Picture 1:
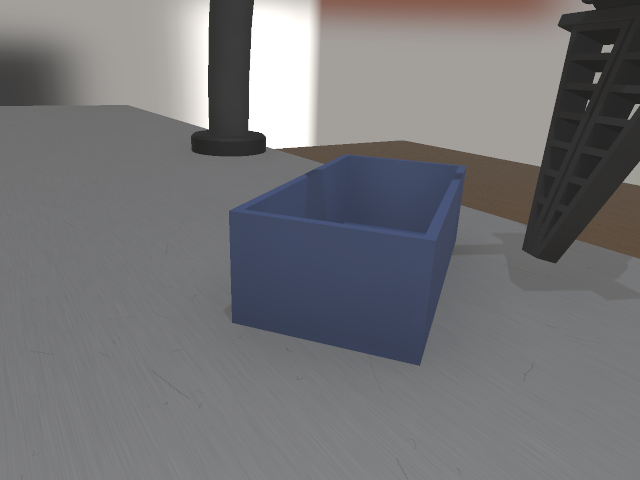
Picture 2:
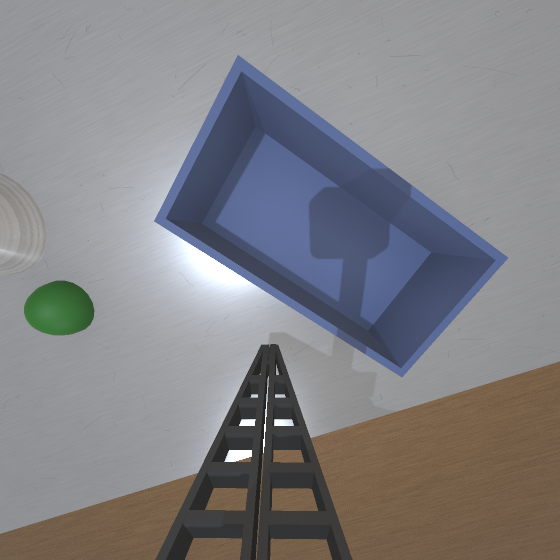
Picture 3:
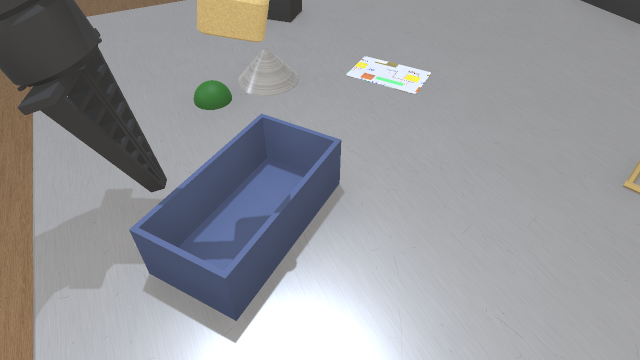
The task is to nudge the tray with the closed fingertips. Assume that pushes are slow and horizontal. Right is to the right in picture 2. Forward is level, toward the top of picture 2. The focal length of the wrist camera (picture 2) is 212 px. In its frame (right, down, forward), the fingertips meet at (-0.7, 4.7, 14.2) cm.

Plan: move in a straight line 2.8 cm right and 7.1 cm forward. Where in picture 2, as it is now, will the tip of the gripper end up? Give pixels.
(315, 242)

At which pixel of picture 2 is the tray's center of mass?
(321, 238)

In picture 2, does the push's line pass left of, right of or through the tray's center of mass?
Through it

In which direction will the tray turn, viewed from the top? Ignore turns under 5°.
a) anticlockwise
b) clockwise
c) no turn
c
